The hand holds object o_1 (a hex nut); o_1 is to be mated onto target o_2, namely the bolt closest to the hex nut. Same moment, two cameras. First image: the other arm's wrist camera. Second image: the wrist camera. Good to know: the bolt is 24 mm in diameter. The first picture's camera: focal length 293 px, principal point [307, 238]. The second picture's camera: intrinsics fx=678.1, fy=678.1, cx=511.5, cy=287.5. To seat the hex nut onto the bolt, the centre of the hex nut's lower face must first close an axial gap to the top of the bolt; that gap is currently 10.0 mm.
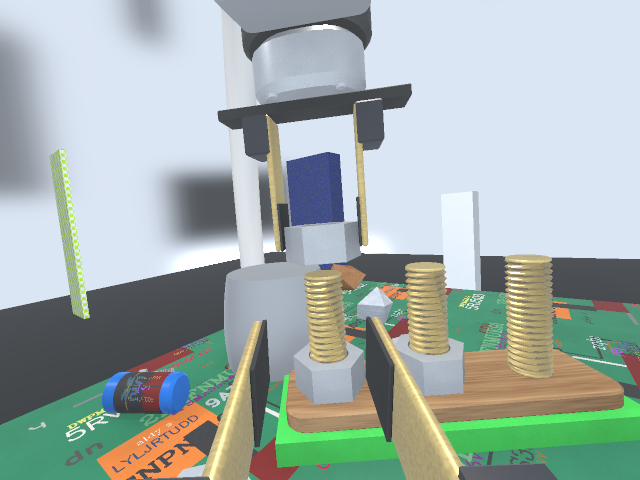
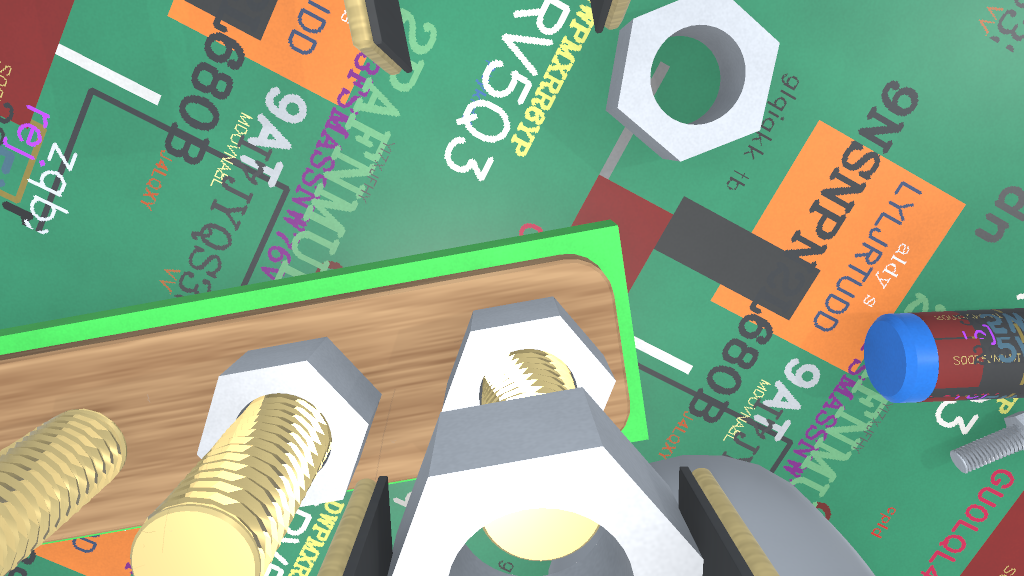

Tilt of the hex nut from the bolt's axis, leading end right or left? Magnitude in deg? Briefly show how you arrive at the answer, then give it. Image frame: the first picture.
Leading end at [323, 258]
20 mm back along its center line: [321, 225]
If it were straight, that would be at [321, 225]
The difference has a component of 0.2 px left
At about 1.7 px/mm, that's 0.2 / 1.7 = 0.1 mm
Its rear end leans asin(0.1 / 20) = 0° that way
Answer: 0°
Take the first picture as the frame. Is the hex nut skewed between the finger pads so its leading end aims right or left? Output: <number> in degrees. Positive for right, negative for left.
0
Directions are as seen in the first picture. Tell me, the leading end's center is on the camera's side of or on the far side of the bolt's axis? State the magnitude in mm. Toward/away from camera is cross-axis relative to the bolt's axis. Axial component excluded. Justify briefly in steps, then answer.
The first picture: leading end at [323, 258], bolt at [322, 273]
The second picture: leading end at [532, 508], bolt at [541, 505]
Let g be the gap along the axis, d the offset away from the first picture's camera, and s the offset to the right in the first picture
s ≈ 1.4 mm
In the first picture it looks 8.6 mm out along the axis: 0.98 g + 0.2 d = 8.6
In the second picture it looks 0.3 mm out along the axis: 0.51 g + 0.86 d + 0.02 s = 0.3
Solving: g = 9.9 mm, d = -5.6 mm
Answer: 5.6 mm to the camera's side
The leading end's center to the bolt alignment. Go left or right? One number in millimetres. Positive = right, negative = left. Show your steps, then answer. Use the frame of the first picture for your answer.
Leading end at [323, 258], bolt at [322, 273]
Gap along the axis ≈ 10.0 mm
Pushed straight on, it lands at [324, 275]
Its miss has a component of 2.4 px right
Scale that way ≈ 1.65 px/mm
Offset = 2.4 / 1.65 = 1.5 mm
Answer: -1.5
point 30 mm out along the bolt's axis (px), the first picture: [318, 224]
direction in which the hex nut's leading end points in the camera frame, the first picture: [0.08, 0.99, 0.08]
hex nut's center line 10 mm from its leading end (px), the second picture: [536, 546]
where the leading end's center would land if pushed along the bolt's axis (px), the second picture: [529, 478]
